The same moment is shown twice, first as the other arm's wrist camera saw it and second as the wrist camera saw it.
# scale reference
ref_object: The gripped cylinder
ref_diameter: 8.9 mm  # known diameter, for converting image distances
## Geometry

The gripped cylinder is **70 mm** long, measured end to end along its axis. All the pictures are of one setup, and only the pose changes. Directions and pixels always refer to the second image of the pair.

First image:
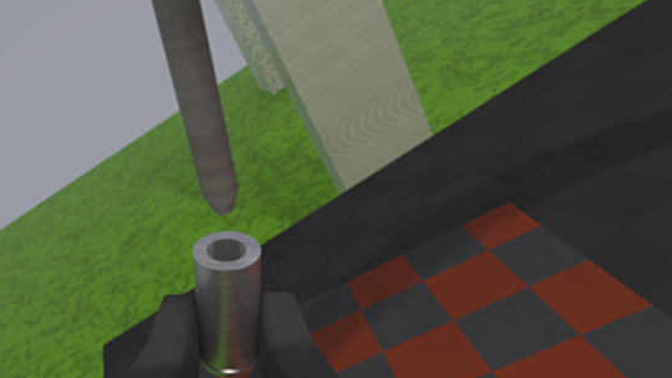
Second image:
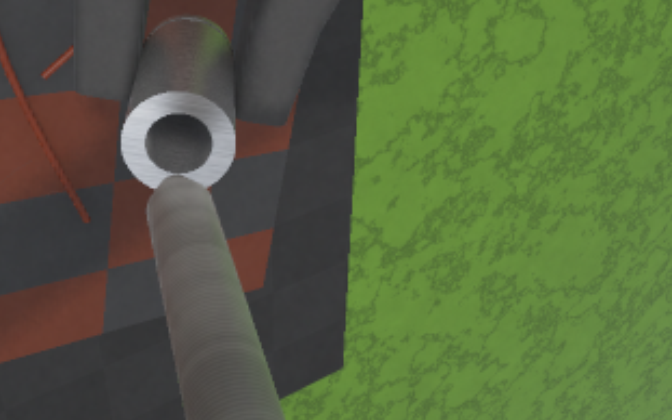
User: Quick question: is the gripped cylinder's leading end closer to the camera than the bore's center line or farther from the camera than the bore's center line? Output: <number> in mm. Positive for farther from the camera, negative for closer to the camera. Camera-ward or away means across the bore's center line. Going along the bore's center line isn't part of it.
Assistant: +2.0
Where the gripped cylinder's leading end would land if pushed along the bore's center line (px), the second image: [178, 155]

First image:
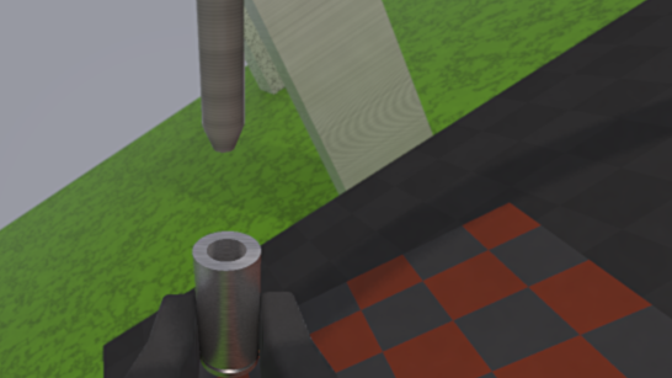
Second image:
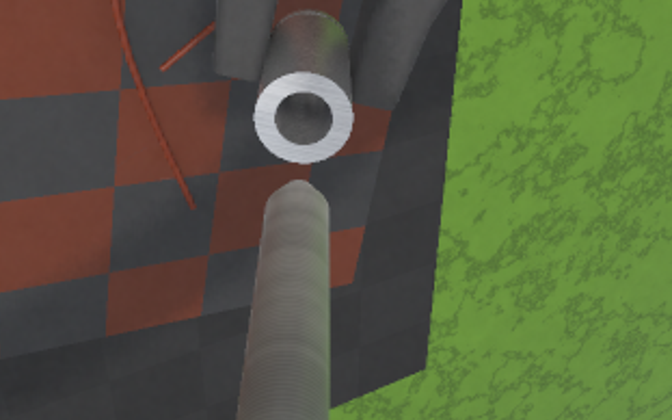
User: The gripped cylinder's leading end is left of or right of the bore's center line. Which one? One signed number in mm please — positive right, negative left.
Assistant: 0.0
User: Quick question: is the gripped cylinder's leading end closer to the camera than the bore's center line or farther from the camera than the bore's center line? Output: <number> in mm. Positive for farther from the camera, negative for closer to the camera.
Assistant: 0.0
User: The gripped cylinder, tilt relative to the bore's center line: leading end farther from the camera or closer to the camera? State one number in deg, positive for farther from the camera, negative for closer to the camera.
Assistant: 0.0
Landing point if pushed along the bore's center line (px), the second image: [303, 118]
